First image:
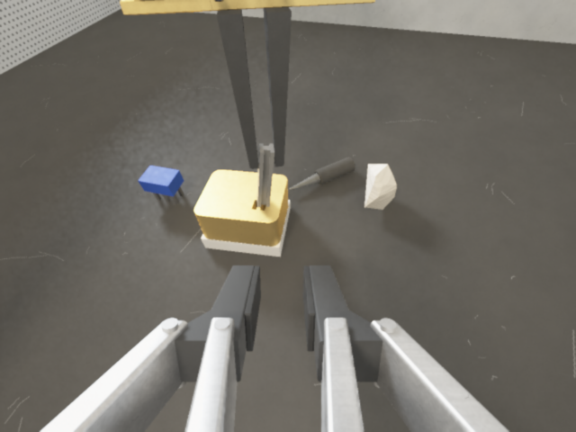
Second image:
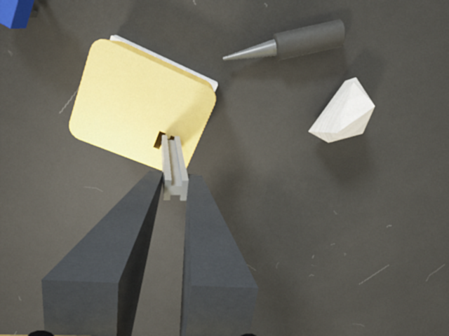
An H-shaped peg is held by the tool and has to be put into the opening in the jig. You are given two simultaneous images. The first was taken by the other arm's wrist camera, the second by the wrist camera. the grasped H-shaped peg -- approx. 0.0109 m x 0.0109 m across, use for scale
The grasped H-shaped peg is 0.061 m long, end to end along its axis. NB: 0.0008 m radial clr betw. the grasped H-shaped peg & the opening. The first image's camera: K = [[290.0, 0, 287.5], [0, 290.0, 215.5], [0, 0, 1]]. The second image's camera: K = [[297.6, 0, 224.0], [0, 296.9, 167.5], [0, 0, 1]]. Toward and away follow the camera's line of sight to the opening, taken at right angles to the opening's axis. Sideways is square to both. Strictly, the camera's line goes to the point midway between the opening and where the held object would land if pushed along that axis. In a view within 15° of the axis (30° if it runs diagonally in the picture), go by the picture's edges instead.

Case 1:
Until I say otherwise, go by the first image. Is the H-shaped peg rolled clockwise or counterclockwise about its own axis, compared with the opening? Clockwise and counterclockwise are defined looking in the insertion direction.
Counterclockwise
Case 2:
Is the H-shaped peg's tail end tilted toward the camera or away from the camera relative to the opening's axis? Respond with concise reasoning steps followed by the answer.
Tip at (263, 202)
50 mm back along its center line: (266, 159)
If it were straight, that would be at (256, 157)
The difference has a component of 2.3 px toward the camera
At about 0.78 px/mm, that's 2.3 / 0.78 = 2.9 mm
Its tail end leans asin(2.9 / 50) = 3° that way, so its tip points away from the camera
=> Toward
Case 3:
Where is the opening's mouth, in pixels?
(259, 205)
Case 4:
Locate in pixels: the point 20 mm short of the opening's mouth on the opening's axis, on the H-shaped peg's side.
(257, 188)
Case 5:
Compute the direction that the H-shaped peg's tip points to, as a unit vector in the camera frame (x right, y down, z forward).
[-0.11, 0.63, 0.77]
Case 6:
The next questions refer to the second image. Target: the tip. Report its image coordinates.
(170, 143)
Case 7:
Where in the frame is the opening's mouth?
(165, 142)
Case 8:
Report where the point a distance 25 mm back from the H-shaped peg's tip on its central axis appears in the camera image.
(172, 159)
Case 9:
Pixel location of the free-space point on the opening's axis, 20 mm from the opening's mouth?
(161, 152)
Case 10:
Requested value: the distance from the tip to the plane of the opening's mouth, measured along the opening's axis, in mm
2.1
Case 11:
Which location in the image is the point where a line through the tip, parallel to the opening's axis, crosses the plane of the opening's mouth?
(170, 142)
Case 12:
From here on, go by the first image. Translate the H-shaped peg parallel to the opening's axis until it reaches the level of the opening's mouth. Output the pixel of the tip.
(263, 204)
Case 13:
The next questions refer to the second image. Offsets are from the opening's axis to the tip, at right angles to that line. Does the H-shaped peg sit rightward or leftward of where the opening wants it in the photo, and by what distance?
Rightward, 3.4 mm
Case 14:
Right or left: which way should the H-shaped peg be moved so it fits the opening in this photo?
left
